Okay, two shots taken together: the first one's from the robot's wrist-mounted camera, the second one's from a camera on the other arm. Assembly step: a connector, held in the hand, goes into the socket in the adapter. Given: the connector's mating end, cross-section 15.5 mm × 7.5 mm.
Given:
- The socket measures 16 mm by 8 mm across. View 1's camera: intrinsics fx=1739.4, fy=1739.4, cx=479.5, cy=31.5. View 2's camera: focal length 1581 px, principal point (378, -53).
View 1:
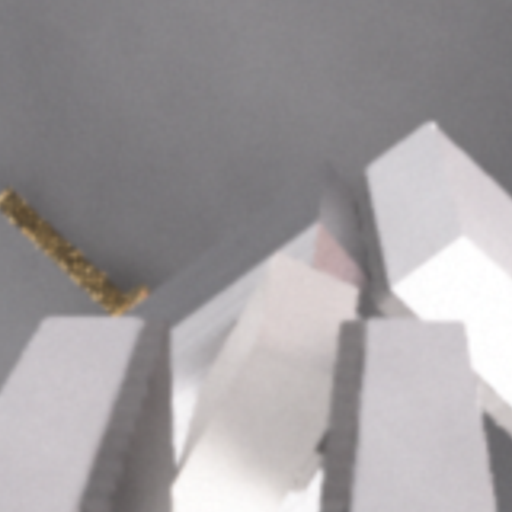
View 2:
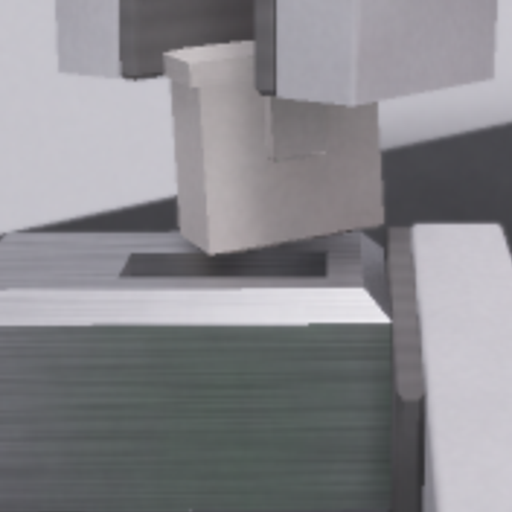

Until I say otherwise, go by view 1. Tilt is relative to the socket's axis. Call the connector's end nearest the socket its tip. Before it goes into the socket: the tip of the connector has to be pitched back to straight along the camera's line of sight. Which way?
Away from the lens

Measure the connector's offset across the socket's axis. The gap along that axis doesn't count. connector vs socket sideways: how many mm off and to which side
3.3 mm, left

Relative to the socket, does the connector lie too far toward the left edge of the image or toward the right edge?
It lies too far toward the left edge.

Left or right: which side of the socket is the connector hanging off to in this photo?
left

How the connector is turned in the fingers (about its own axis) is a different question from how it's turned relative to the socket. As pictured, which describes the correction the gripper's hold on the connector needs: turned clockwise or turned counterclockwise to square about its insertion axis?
It needs to be turned counterclockwise.

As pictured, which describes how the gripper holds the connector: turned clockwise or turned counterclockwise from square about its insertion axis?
It's held turned clockwise from square.

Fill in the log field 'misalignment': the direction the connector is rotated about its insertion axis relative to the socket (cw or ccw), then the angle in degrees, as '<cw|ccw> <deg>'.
ccw 24

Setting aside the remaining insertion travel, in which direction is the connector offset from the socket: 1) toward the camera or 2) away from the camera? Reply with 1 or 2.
1
